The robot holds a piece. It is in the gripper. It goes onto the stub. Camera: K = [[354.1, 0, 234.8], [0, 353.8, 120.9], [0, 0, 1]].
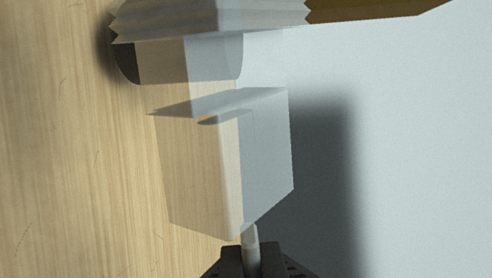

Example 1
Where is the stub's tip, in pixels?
(248,232)

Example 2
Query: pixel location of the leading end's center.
(235,205)

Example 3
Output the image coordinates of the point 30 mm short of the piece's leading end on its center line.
(218,43)

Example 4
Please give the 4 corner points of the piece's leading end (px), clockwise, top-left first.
(166,223), (238,178), (295,189), (230,244)

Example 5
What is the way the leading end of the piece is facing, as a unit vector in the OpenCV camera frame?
[0.09, 0.97, 0.22]

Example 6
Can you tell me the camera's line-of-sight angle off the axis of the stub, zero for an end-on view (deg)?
60 degrees

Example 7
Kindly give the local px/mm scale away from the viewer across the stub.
2.1

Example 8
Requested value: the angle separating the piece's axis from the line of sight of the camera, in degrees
64 degrees

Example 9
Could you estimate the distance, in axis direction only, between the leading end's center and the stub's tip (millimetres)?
17.5 mm

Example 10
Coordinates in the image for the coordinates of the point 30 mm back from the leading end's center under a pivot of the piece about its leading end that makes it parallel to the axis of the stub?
(218,43)

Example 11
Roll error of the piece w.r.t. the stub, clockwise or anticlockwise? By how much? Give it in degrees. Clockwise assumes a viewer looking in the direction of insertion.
clockwise, 37 degrees

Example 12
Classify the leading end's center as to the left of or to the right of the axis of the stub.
left

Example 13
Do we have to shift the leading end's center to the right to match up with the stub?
yes

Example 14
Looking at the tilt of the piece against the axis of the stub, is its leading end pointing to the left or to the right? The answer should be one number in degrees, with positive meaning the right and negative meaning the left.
0

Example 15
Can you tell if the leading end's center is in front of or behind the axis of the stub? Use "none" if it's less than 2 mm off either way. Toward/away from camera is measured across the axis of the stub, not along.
in front

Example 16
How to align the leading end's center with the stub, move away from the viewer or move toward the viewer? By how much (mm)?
away, 19.5 mm
